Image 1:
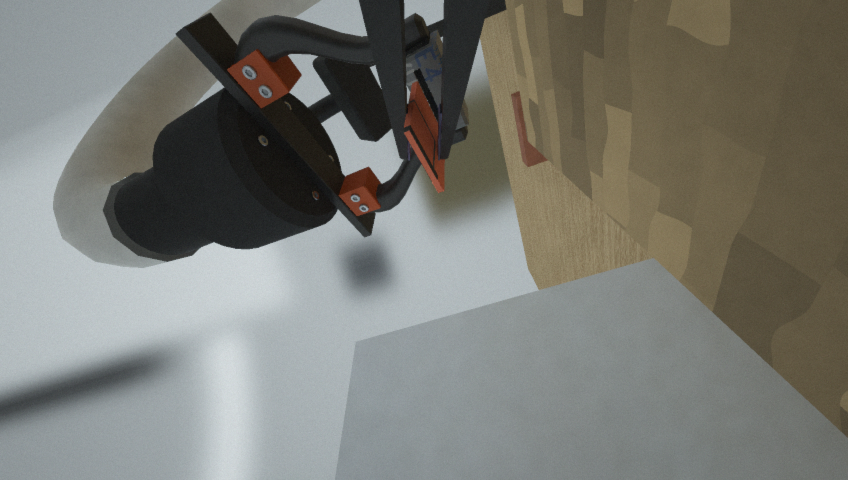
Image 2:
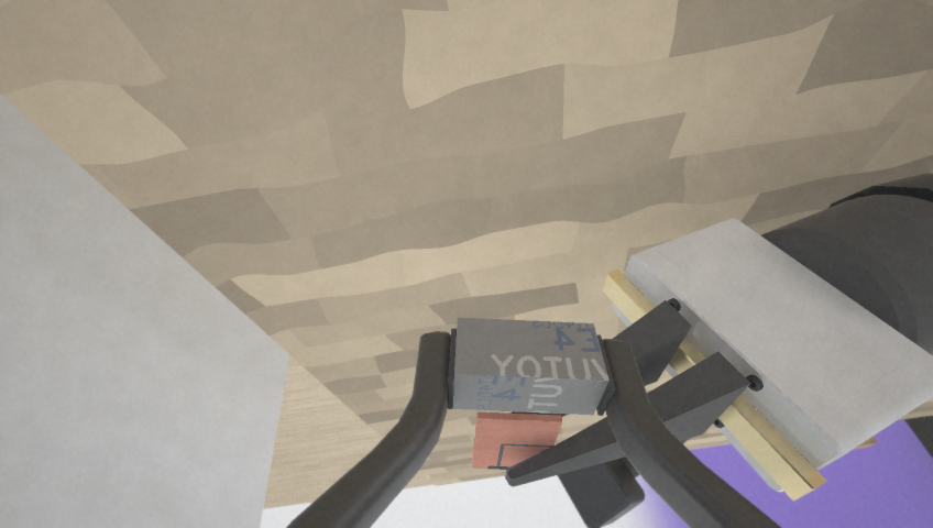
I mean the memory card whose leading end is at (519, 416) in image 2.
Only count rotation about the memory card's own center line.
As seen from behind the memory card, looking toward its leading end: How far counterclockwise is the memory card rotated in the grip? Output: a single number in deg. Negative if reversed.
26
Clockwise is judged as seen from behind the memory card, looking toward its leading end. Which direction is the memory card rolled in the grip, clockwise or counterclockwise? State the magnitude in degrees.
Counterclockwise, 26 degrees
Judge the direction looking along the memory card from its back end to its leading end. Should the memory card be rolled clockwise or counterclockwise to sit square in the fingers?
Clockwise
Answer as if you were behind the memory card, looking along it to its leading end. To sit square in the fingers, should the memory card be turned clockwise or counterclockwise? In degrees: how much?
Clockwise, 26 degrees
